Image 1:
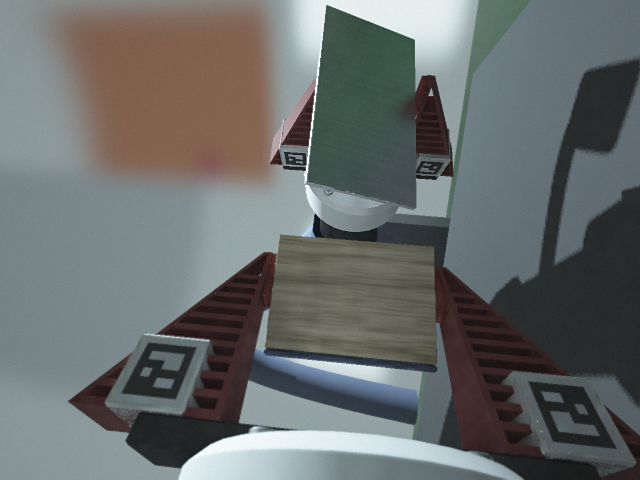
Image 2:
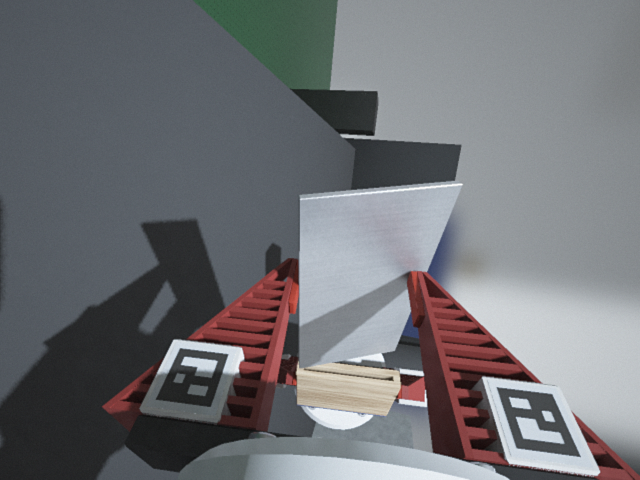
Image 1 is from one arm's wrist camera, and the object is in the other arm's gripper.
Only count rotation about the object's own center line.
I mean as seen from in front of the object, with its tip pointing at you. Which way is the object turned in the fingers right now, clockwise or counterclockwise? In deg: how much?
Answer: 18.5° clockwise

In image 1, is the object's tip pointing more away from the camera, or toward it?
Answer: Toward
